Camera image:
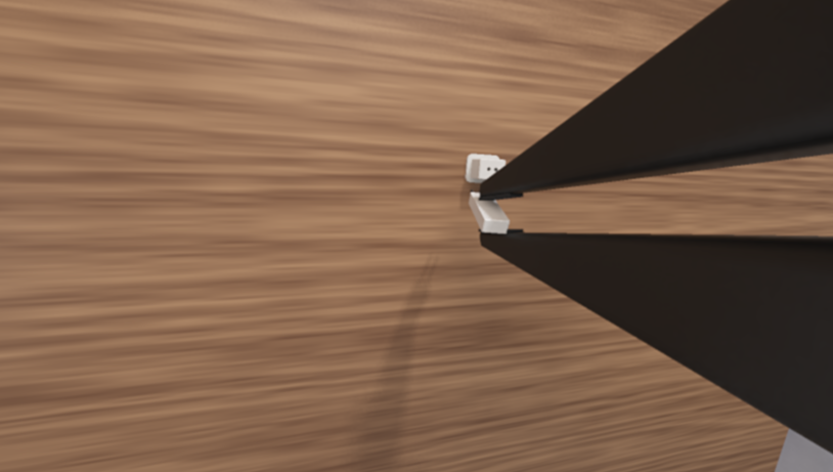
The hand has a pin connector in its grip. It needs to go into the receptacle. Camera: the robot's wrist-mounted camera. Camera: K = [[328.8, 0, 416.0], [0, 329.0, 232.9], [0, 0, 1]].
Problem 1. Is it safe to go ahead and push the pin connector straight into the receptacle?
No. Tilt the pin connector's rear end 15° toward the top of the picture and 12° away from the viewer, pivoting on its tip. Move the pin connector 10.0 mm toward the top of the picture and 12.0 mm away from the viewer. Then slide it straight in.
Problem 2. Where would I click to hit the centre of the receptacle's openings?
(492, 169)
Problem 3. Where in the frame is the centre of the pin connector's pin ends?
(475, 191)
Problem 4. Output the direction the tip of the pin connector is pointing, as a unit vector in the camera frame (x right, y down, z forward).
[-0.02, -0.44, 0.90]
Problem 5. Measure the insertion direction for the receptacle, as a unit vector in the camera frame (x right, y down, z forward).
[-0.26, -0.21, 0.94]
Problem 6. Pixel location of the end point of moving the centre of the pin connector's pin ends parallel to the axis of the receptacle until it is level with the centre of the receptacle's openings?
(464, 188)
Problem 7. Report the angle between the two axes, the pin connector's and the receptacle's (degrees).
19°
